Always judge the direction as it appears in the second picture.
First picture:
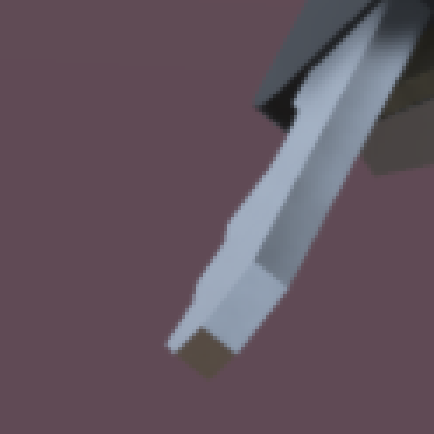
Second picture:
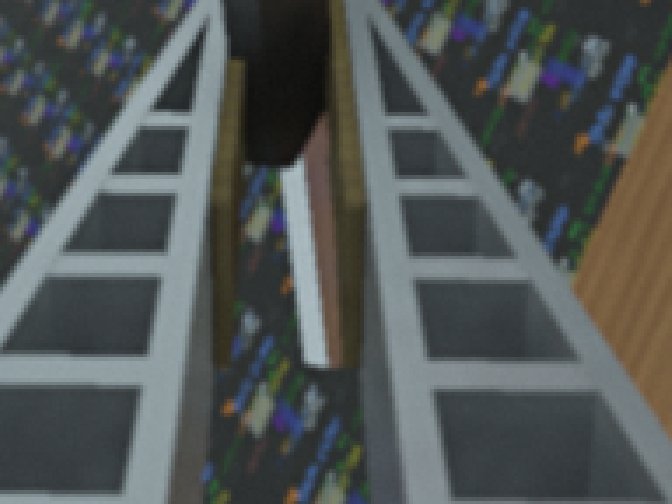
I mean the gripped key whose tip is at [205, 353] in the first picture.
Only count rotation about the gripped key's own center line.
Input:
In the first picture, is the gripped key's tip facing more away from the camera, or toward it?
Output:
Toward
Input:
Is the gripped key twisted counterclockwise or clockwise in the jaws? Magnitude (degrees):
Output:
19° clockwise
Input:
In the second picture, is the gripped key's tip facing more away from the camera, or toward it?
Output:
Away
